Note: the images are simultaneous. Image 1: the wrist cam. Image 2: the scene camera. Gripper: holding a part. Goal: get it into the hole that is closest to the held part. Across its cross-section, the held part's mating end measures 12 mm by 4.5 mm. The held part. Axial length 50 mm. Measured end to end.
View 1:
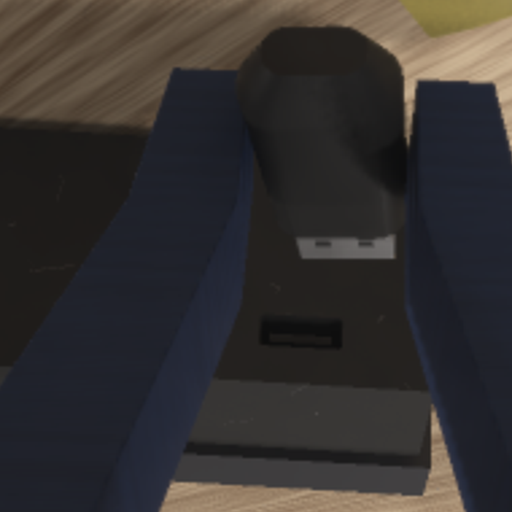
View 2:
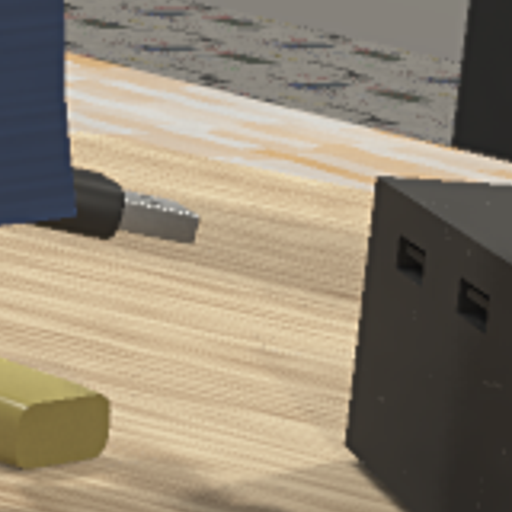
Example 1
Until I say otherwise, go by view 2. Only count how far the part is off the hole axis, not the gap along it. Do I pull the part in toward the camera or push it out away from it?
Pull it in toward the camera, 6 mm.

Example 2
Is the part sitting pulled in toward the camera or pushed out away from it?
Pushed out away from the camera, 6 mm.

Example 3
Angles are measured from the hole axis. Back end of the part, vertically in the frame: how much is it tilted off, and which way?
8°, up

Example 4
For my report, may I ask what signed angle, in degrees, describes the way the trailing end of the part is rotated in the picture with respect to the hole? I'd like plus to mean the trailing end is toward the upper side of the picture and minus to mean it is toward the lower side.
+8°

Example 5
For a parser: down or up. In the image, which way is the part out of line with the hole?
up

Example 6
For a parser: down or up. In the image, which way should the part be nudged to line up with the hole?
down

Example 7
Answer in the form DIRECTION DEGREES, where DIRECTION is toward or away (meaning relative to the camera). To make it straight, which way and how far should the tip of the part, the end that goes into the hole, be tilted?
toward 7
